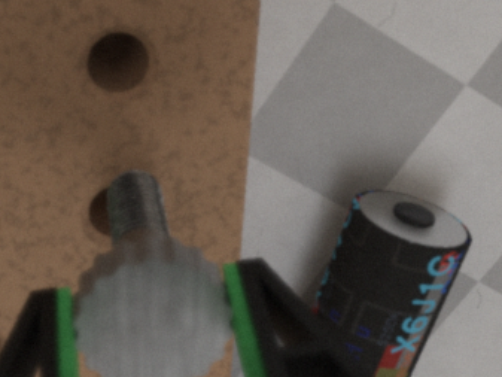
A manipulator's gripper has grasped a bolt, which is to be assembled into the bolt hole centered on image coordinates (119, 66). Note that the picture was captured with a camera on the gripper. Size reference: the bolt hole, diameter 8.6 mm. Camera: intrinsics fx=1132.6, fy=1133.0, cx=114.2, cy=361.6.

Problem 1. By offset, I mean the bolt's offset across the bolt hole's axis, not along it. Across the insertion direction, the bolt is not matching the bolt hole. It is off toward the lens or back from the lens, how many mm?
Back from the lens, 17.9 mm.
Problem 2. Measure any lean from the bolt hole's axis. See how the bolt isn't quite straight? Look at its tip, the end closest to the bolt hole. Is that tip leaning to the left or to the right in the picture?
Right
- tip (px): (134,193)
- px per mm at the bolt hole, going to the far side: 7.0
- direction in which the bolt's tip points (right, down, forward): [-0.05, -0.58, 0.81]
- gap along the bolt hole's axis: 0.0027 m
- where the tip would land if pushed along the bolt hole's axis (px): (132,184)
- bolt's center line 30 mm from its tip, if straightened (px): (160,304)
